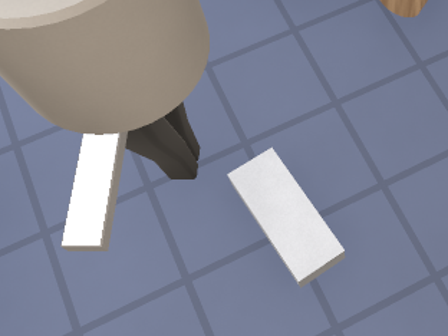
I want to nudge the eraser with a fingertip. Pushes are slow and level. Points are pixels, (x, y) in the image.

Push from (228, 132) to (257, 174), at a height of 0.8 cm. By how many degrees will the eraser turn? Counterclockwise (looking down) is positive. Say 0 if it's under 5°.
0
